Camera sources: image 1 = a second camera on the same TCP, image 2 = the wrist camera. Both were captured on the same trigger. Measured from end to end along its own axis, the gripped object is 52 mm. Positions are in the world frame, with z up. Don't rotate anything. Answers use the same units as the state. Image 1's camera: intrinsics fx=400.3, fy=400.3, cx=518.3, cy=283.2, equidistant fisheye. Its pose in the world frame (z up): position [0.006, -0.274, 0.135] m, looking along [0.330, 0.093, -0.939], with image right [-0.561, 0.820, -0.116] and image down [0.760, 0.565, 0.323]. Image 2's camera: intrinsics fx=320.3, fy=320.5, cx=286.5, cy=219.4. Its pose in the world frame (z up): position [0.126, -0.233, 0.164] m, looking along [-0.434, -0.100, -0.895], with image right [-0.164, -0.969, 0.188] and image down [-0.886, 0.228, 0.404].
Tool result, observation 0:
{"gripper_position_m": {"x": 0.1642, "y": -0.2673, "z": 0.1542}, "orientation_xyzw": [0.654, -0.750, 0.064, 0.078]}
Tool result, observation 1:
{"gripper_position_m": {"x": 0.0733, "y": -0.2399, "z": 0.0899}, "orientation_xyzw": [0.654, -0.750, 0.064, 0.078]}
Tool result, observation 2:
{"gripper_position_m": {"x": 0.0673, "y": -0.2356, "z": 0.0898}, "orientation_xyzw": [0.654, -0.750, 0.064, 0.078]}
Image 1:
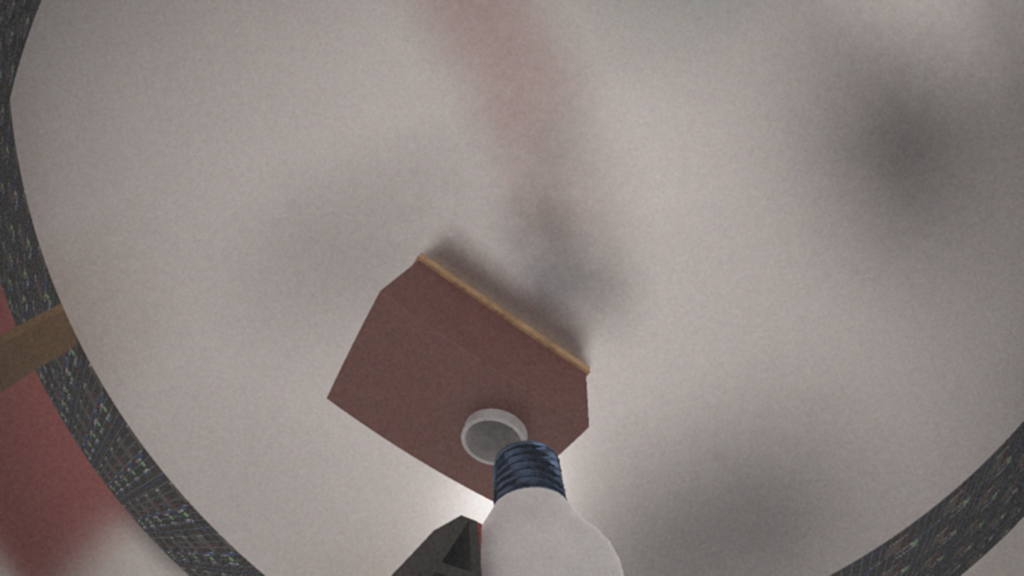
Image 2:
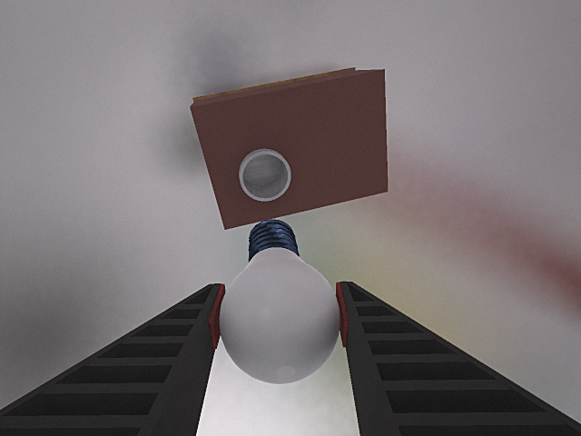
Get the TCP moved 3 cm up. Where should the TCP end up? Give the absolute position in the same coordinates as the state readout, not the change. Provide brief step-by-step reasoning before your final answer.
Now at {"x": 0.0673, "y": -0.2356, "z": 0.0898}
Move by {"x": 0.0000, "y": 0.0000, "z": 0.0300}
x: 0.0673 + 0.0000 = 0.0673
y: -0.2356 + 0.0000 = -0.2356
z: 0.0898 + 0.0300 = 0.1198
=> {"x": 0.0673, "y": -0.2356, "z": 0.1198}
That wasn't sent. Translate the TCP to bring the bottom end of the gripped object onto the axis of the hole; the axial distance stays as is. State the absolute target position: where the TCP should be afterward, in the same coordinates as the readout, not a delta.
{"x": 0.0838, "y": -0.2392, "z": 0.0898}
